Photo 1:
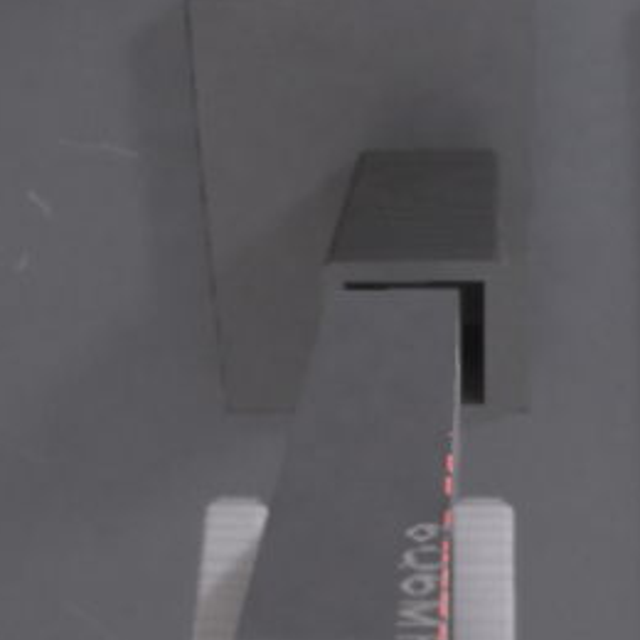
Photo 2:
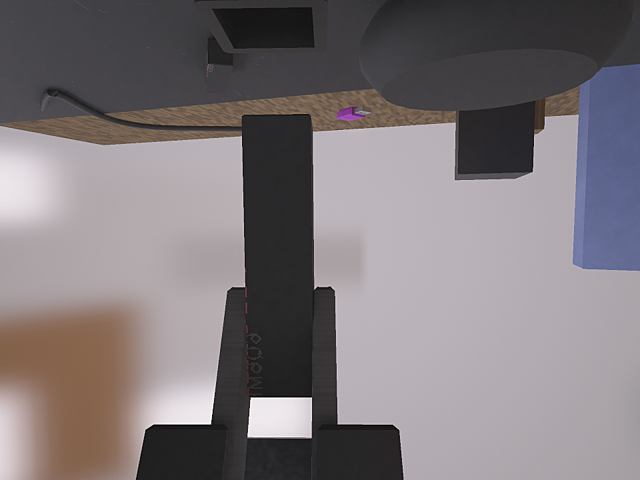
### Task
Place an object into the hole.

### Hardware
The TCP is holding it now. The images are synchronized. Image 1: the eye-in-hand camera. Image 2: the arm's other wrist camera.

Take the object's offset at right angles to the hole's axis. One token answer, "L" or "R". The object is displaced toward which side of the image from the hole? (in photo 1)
L
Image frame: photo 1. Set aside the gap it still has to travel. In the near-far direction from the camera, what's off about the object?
It's too near the camera.
